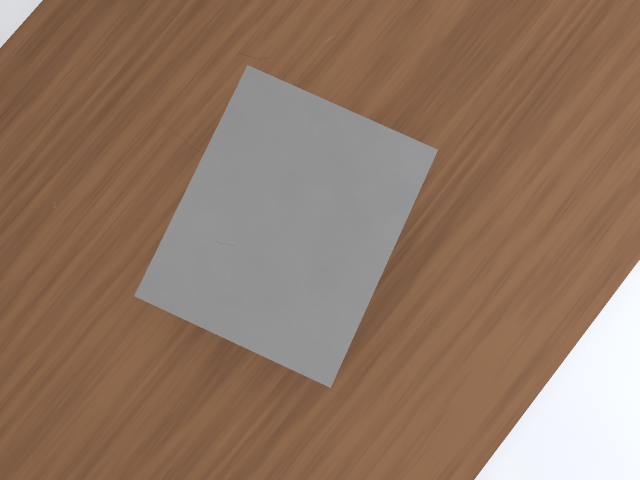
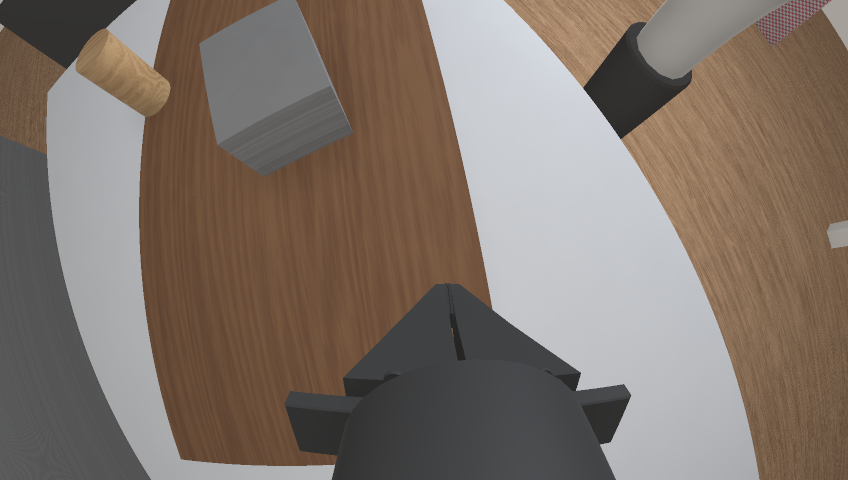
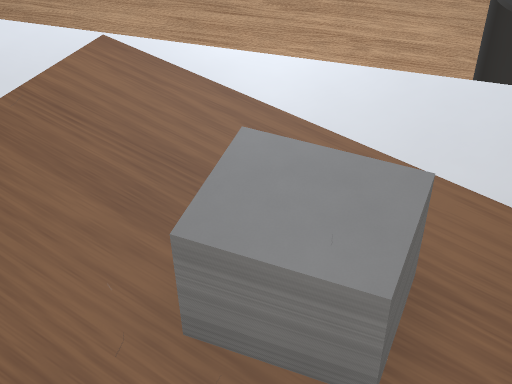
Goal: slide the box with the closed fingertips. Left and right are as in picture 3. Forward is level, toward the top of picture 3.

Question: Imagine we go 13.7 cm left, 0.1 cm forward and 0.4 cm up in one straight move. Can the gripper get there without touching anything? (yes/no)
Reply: yes
